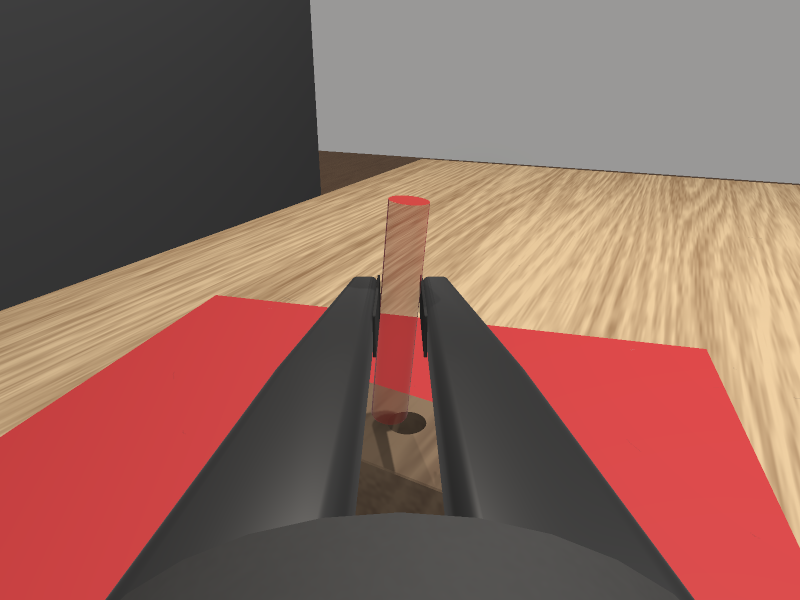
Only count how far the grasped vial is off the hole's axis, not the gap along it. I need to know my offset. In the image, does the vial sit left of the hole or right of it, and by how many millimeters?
Left of it, 6 mm

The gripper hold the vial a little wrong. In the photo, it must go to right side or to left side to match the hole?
Right side

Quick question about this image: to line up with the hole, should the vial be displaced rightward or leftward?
It should be displaced rightward.

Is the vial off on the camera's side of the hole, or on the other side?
the other side

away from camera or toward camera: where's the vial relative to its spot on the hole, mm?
away from camera, 1 mm

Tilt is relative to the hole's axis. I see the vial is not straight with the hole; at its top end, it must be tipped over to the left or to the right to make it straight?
It must be tipped to the left.

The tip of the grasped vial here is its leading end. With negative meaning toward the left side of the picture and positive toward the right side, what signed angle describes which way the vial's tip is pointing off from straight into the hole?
-5°

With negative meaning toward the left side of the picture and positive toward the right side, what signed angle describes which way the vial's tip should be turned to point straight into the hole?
+5°
